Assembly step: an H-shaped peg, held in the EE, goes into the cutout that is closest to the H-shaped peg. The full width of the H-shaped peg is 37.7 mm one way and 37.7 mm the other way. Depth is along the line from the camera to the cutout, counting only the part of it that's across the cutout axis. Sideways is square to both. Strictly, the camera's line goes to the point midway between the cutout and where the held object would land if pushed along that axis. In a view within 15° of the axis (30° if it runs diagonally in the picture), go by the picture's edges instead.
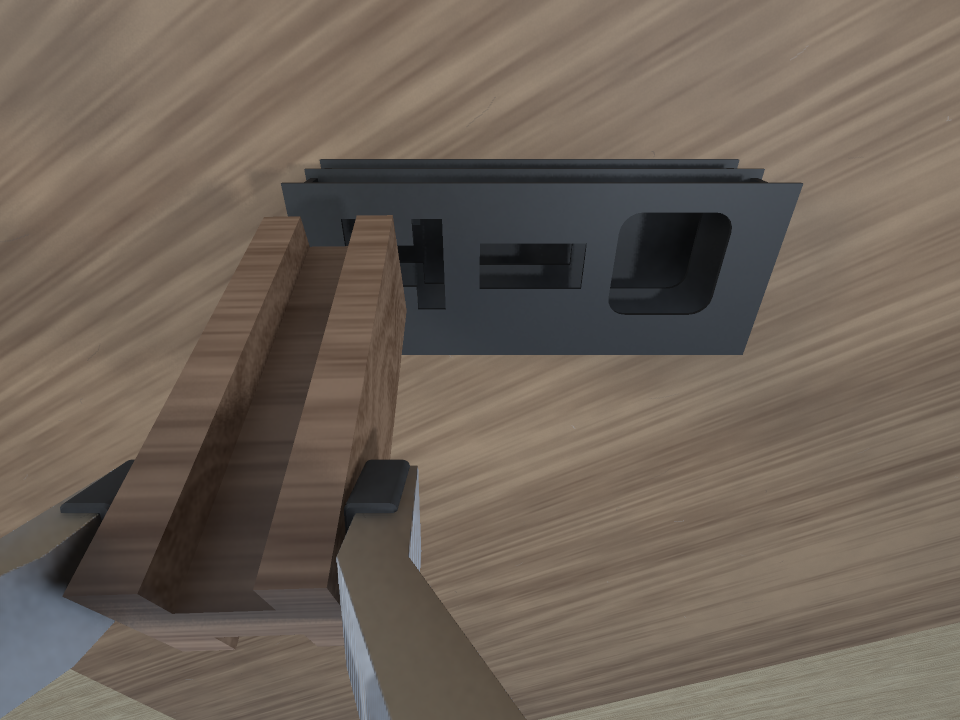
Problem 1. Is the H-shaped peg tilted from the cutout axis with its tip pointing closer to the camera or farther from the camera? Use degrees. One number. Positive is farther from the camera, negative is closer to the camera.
-12

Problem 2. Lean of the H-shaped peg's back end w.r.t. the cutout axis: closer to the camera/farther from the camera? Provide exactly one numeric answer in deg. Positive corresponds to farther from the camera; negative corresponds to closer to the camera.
12

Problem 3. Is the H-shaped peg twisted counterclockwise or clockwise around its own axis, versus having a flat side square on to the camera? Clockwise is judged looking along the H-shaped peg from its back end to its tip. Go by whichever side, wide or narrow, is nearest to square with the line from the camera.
counterclockwise

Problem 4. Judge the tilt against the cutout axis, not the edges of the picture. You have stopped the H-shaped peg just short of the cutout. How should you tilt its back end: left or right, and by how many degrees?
Left, 9°

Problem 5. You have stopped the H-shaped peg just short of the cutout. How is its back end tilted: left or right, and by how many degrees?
Right, 9°

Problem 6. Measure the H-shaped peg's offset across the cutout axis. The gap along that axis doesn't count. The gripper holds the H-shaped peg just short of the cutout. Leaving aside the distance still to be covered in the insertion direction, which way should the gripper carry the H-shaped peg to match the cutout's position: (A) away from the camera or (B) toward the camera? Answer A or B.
A

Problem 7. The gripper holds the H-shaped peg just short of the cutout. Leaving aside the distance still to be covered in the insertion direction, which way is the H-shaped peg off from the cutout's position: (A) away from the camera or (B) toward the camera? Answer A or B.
B

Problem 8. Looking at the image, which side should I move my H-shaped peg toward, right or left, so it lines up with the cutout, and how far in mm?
Right, 16.4 mm
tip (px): (342, 267)
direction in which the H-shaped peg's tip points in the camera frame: [-0.03, -0.73, 0.68]
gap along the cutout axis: 35.8 mm
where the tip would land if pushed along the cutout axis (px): (365, 233)
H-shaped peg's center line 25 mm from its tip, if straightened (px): (319, 301)
